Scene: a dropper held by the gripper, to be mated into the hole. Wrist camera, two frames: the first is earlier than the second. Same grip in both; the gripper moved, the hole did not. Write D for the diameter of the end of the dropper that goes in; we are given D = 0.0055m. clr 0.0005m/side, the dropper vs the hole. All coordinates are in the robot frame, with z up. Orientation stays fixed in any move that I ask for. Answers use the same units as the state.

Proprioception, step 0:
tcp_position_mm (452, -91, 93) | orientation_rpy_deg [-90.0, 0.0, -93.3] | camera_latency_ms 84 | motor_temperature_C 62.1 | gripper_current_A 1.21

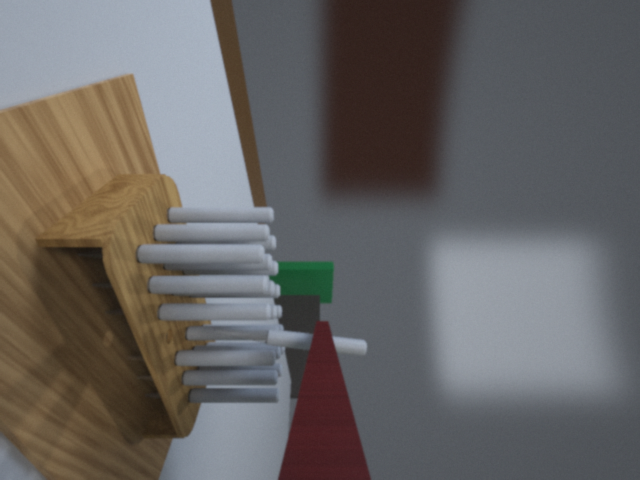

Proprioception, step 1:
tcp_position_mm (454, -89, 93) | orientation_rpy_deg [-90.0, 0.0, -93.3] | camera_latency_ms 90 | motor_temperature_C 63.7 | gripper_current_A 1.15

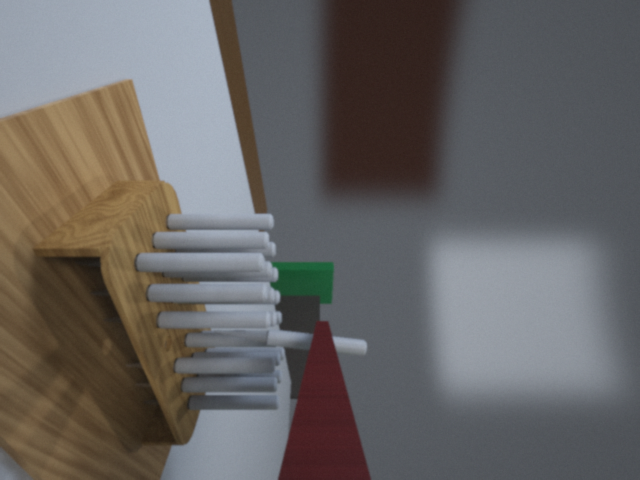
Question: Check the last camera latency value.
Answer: 90 ms
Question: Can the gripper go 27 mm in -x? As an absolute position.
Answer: (427, -89, 93)
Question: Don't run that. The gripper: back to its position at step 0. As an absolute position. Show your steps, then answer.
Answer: Now at (454, -89, 93)
Move by (-2, -2, 0)
x: 454 - 2 = 452
y: -89 - 2 = -91
z: 93 + 0 = 93
=> (452, -91, 93)
